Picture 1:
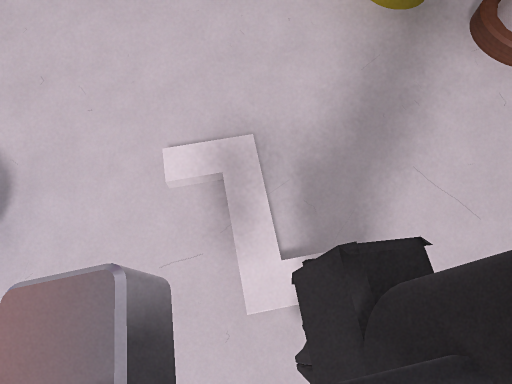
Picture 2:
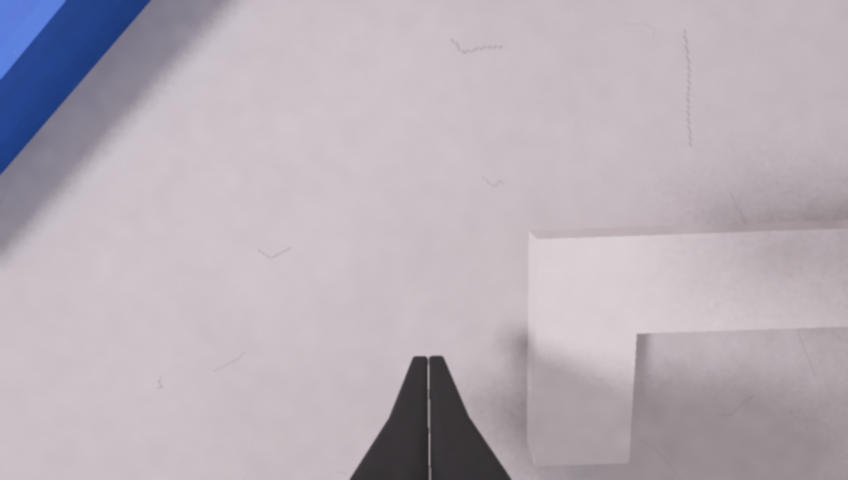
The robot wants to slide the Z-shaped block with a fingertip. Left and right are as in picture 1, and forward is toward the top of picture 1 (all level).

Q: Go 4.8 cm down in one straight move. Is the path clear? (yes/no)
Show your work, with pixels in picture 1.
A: Path of the gripper's tip: [301, 362] to [291, 357]
Height above the table: 3.7 cm to -1.0 cm
After 3.7 cm, a finger hits the table at [297, 361].
Answer: no
